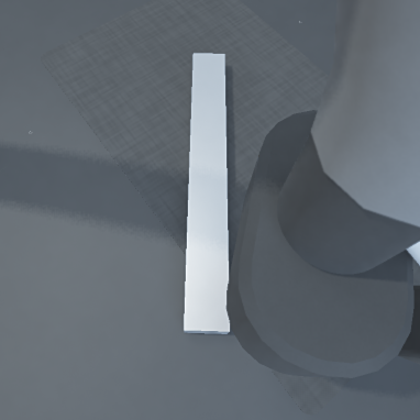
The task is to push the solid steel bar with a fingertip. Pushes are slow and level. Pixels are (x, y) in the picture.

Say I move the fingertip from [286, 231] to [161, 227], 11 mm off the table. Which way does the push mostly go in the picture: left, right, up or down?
left

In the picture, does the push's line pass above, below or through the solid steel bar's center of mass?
Below it

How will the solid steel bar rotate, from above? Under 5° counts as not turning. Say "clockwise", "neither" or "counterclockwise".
clockwise
